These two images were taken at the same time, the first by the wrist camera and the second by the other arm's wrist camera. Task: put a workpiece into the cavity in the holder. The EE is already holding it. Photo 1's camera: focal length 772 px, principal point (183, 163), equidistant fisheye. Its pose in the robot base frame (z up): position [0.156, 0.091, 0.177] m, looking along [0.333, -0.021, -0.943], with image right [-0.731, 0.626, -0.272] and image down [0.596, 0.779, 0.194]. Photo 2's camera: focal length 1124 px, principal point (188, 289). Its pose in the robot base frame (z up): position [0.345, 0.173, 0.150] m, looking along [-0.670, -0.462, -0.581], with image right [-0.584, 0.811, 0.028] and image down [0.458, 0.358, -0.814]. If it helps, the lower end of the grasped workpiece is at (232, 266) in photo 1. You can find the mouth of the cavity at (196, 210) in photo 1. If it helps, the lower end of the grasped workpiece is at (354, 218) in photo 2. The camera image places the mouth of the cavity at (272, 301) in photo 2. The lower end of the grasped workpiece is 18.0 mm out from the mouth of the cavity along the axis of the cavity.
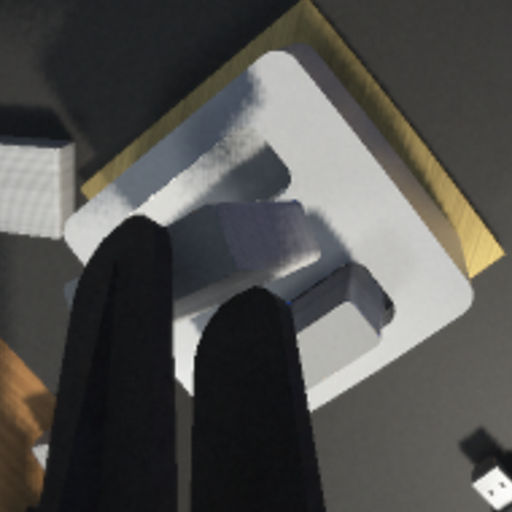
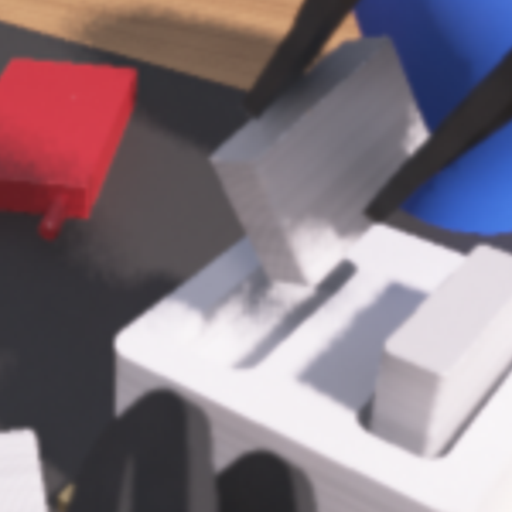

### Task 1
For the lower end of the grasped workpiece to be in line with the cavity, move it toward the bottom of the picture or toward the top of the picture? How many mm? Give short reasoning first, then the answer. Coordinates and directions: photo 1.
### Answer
Leading end at (232, 266), cavity at (196, 210)
Gap along the axis ≈ 18.0 mm
Pushed straight in, it lands at (252, 236)
Its miss has a component of 22.1 px toward the bottom of the picture
Scale that way ≈ 4.98 px/mm
Offset = 22.1 / 4.98 = 4.4 mm
So: 4.4 mm up
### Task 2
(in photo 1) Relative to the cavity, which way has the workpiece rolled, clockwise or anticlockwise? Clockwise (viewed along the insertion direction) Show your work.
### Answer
Across its leading end, its midline runs from (222, 238) to (242, 295)
Matched to the cavity, that would run from (218, 240) to (246, 293)
So it's rolled about 9° clockwise
So: Clockwise
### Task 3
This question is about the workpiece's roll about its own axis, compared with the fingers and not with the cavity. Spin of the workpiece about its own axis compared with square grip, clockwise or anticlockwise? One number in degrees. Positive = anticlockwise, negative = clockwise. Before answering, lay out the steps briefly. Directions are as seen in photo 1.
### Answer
Across its leading end, its midline runs from (222, 238) to (242, 295)
Square in the fingers, that would run from (219, 239) to (245, 293)
So it's rolled about 7° clockwise
So: -7
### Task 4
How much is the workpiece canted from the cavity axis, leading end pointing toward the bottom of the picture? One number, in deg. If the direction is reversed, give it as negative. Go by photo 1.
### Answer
10
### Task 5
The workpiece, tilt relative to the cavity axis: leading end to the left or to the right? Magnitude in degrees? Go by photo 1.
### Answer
25° right
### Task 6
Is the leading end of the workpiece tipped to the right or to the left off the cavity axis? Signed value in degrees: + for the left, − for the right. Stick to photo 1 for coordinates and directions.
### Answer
-25
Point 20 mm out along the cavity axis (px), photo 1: (166, 240)
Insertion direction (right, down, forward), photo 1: [0.27, -0.19, 0.94]
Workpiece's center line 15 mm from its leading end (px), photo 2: (320, 140)
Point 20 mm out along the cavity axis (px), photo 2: (281, 200)
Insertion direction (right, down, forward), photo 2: [-0.03, 0.81, 0.58]
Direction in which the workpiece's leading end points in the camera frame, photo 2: [0.42, 0.78, 0.47]
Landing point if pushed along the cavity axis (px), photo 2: (342, 308)
